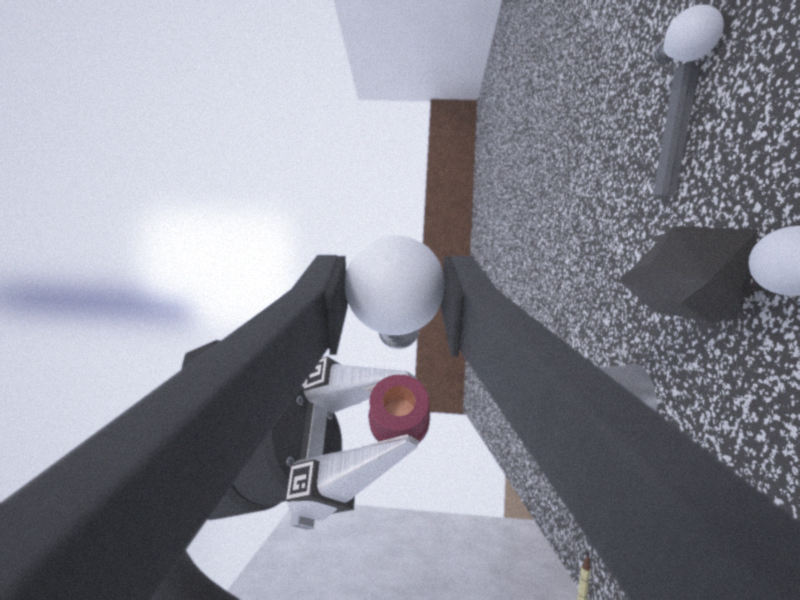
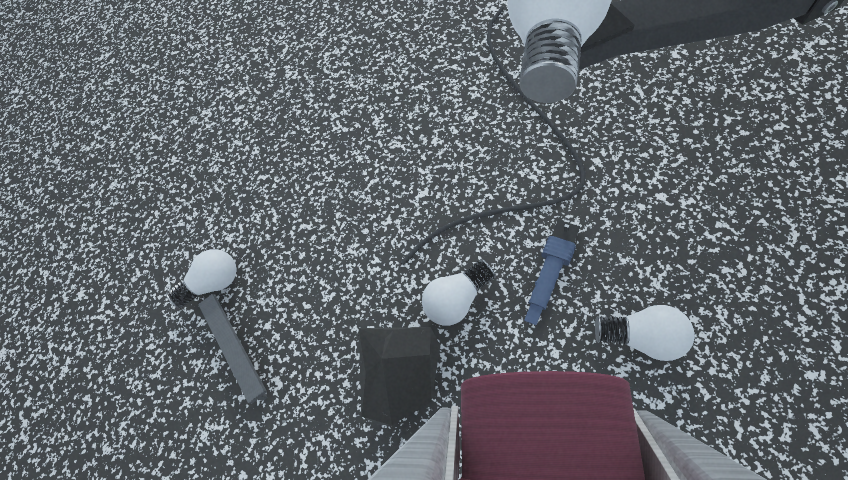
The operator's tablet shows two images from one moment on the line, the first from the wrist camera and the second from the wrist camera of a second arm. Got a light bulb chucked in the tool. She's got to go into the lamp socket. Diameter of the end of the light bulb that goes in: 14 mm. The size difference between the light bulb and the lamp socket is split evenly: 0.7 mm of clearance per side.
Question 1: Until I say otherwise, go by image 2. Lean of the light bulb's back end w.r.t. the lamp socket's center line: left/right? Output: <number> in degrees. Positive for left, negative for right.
-10.6
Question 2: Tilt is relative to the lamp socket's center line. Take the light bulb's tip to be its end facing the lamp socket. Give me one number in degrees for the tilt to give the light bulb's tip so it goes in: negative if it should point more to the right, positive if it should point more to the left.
-10.6°
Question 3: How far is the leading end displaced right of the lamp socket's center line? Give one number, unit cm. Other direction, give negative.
0.73
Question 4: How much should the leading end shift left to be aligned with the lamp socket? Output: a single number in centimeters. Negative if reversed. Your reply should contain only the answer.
0.73
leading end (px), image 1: (398, 330)
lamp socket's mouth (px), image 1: (399, 400)
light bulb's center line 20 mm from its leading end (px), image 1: (396, 303)
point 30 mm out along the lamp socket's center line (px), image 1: (398, 369)
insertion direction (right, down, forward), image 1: [0.02, 0.62, 0.78]
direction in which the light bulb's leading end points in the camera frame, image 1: [0.05, 0.47, 0.88]
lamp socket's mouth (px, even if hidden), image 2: (541, 383)
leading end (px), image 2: (547, 85)
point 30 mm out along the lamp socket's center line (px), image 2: (528, 231)
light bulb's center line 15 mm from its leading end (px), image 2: (553, 39)
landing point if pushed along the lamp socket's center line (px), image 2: (584, 384)
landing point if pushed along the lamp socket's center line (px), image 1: (399, 415)
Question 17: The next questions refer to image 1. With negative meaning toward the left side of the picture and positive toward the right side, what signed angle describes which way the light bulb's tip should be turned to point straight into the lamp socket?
-1.8°
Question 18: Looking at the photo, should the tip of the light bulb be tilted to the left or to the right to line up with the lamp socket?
To the left.
